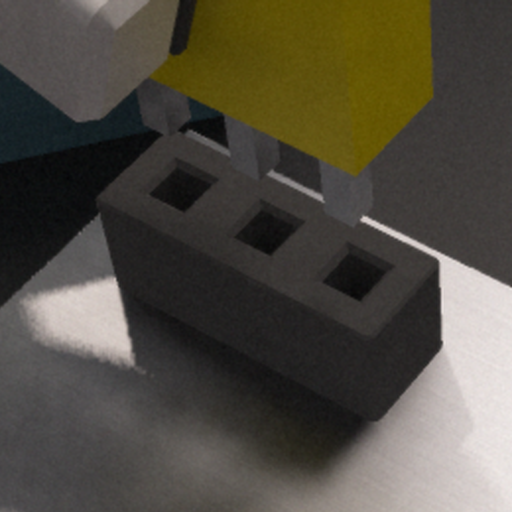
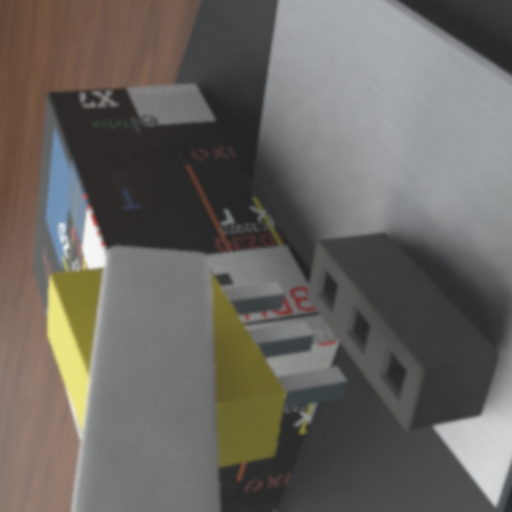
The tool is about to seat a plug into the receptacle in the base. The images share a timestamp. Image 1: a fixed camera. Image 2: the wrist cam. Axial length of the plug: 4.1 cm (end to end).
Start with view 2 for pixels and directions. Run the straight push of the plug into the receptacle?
Yes. It's lined up and straight, so slide it straight in.
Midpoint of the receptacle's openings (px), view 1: [265, 228]
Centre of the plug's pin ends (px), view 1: [256, 164]
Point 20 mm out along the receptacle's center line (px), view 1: [244, 91]
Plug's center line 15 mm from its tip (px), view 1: [240, 54]
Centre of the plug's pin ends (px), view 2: [307, 336]
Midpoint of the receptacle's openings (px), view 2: [358, 328]
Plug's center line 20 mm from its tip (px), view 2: [199, 353]
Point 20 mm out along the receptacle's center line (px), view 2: [254, 345]
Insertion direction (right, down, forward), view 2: [0.94, -0.07, 0.34]
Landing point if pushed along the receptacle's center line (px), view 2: [357, 328]
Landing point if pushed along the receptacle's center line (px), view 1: [266, 228]
